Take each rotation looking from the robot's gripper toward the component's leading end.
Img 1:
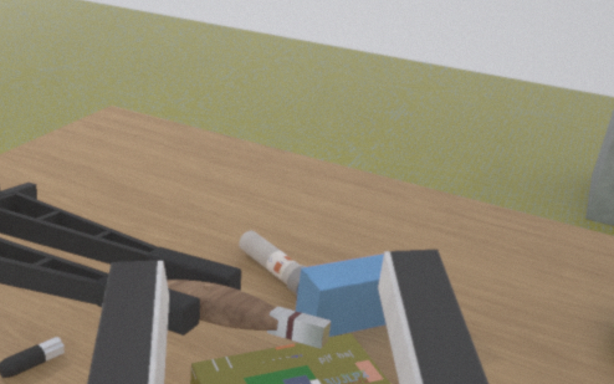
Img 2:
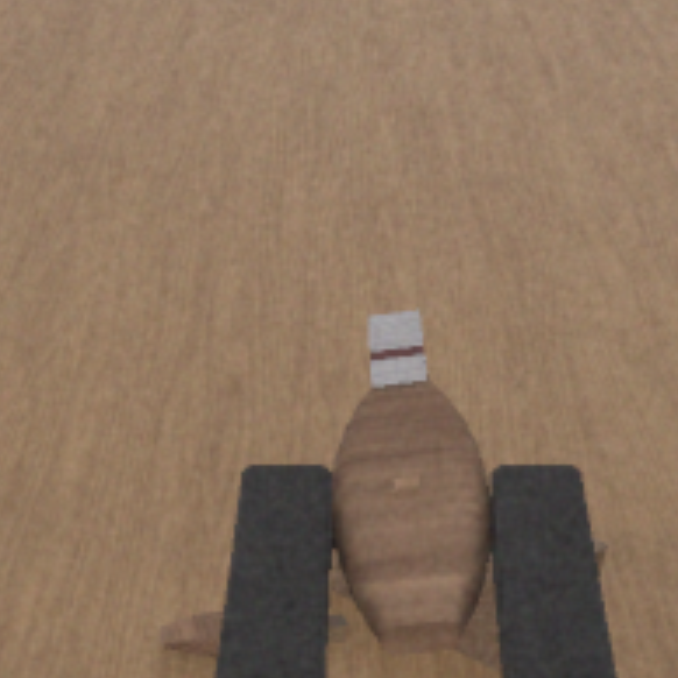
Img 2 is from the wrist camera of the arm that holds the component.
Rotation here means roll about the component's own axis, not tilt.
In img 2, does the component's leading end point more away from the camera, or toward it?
Away
